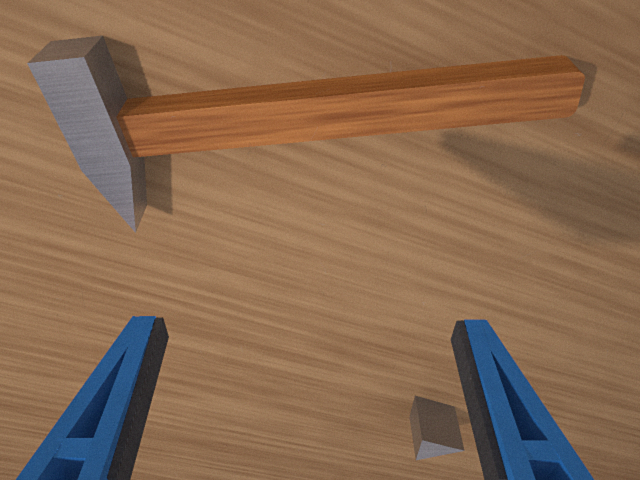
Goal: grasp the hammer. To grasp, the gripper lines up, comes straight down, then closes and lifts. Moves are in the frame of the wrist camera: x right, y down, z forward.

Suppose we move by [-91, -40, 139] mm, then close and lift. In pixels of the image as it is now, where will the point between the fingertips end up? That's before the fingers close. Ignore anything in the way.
[130, 195]

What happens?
It's held firmly, and lifts cleanly.

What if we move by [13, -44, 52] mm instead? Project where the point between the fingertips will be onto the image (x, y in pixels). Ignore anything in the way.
[353, 160]

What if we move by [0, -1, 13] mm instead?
[312, 312]
